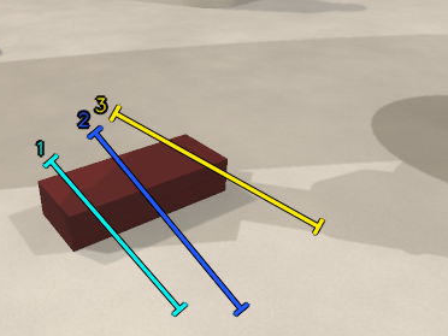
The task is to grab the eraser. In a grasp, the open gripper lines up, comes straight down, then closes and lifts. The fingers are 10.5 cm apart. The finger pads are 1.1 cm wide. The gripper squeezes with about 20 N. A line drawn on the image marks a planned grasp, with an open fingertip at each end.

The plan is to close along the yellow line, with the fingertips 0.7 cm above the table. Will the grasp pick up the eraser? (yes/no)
yes
